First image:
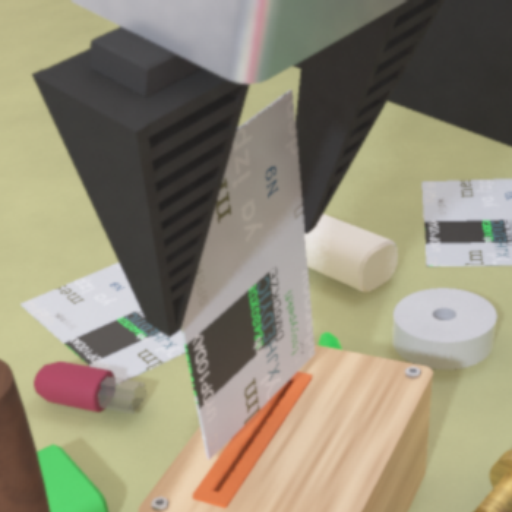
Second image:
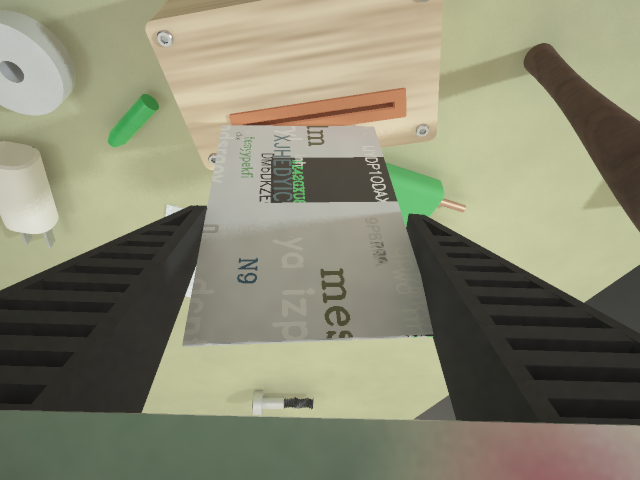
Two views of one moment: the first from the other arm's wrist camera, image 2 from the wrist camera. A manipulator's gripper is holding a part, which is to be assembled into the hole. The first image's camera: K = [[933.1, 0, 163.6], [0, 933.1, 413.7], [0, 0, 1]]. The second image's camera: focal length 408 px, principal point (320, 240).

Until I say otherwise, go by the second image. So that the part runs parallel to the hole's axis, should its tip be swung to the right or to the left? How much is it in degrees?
4° right
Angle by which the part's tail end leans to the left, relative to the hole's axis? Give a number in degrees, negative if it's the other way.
-4
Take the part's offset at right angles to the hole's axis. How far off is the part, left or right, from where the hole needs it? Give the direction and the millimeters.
6.4 mm left
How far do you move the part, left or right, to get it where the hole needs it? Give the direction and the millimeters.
6.4 mm right
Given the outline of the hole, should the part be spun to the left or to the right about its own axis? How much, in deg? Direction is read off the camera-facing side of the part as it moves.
12° left
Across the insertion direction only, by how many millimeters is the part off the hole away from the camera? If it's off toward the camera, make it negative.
+1.6 mm
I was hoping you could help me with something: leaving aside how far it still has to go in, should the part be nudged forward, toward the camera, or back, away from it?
forward
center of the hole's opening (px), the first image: (256, 431)
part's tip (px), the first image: (263, 404)
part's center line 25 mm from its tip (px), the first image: (254, 338)
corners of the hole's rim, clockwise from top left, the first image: (288, 379), (293, 380), (219, 489), (213, 488)
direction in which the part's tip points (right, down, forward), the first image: [0.17, 0.74, 0.65]
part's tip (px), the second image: (299, 126)
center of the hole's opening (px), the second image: (317, 116)
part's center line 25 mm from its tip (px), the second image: (302, 168)
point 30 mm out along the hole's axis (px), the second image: (316, 164)
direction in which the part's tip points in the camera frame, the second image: [-0.07, -0.72, 0.69]
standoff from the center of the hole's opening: 5.2 mm
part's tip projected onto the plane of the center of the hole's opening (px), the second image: (299, 119)
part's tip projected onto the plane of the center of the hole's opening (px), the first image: (264, 417)
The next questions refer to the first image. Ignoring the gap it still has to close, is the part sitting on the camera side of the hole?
No
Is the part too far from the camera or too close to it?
Too far from the camera, by 5.9 mm.
